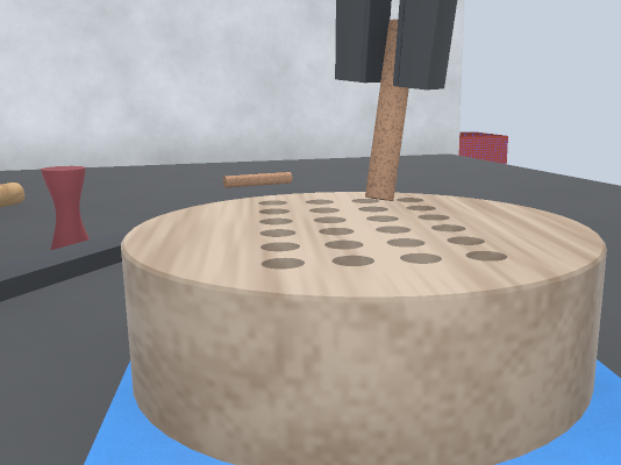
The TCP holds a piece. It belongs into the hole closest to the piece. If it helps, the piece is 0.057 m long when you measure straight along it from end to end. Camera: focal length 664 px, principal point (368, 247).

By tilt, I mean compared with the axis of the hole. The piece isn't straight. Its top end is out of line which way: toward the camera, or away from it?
away

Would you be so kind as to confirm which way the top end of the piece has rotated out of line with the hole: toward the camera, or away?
Away

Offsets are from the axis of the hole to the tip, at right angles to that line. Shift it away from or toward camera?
Toward

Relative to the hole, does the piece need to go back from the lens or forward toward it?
Forward toward the lens, 3 mm.

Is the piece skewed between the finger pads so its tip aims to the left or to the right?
right

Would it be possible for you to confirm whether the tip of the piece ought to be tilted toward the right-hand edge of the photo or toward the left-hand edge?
It ought to be tilted toward the right-hand edge.

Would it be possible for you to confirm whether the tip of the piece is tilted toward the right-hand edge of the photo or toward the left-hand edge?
It is tilted toward the left-hand edge.

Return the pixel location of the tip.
(379, 198)

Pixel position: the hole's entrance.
(373, 209)

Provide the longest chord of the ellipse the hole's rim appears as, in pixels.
30 px

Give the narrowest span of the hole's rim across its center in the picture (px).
5 px

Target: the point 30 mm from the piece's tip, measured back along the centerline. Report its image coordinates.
(391, 107)

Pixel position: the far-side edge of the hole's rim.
(373, 206)

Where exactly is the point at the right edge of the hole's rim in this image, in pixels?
(388, 209)

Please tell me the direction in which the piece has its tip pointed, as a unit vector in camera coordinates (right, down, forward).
[-0.14, 0.99, 0.03]

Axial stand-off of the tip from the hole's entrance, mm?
3 mm

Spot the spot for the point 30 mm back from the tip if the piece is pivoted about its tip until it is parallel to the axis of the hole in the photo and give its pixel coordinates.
(380, 104)

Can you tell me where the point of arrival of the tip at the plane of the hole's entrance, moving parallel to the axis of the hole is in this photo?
(379, 207)

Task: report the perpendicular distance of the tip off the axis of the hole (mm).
4 mm

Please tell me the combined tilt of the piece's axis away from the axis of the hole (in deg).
14°
